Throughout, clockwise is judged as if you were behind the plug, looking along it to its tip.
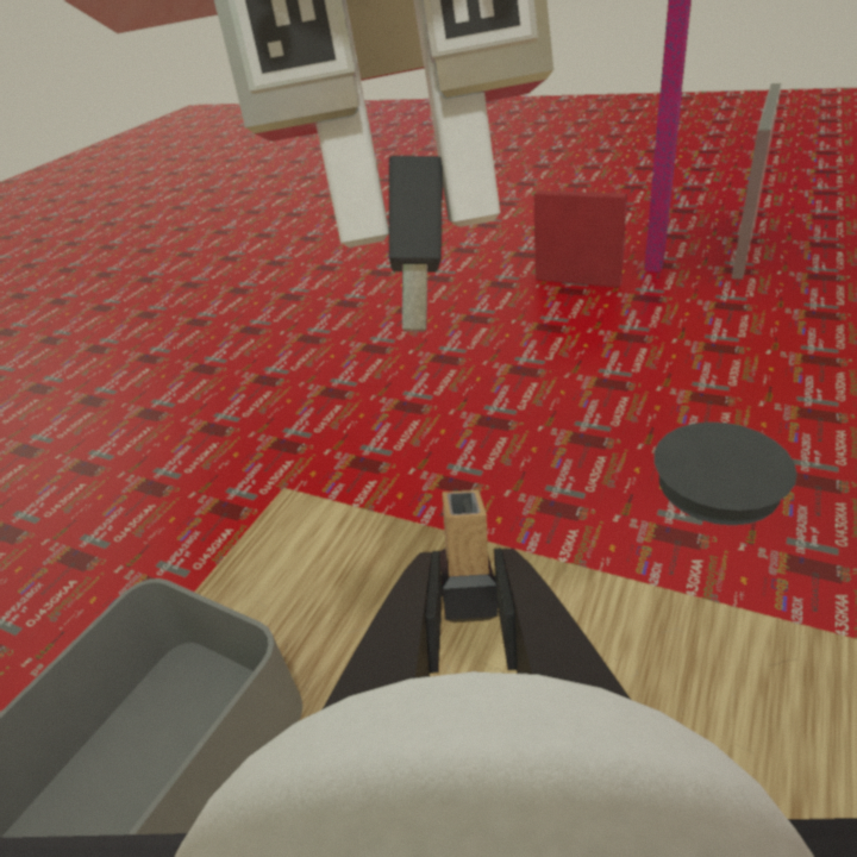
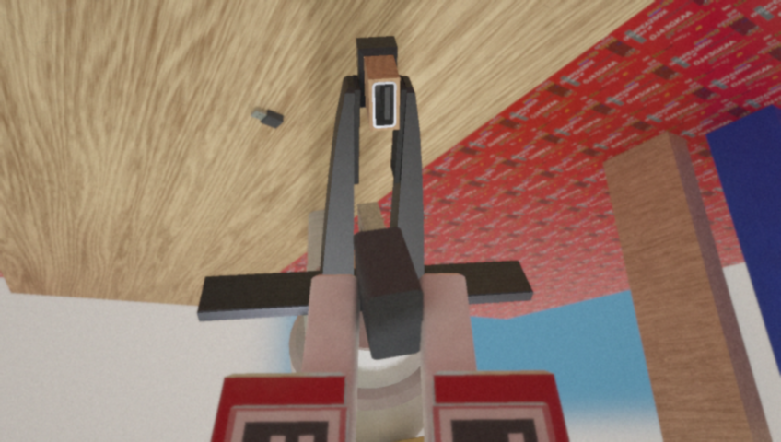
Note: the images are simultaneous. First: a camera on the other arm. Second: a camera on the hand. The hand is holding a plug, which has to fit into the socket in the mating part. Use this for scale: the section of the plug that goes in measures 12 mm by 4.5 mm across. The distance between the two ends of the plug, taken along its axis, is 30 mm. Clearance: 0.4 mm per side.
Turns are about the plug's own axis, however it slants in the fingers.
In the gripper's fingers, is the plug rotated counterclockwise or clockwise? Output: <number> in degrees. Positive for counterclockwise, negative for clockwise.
1
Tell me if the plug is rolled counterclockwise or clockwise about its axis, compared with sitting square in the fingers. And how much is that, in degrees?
counterclockwise, 1 deg
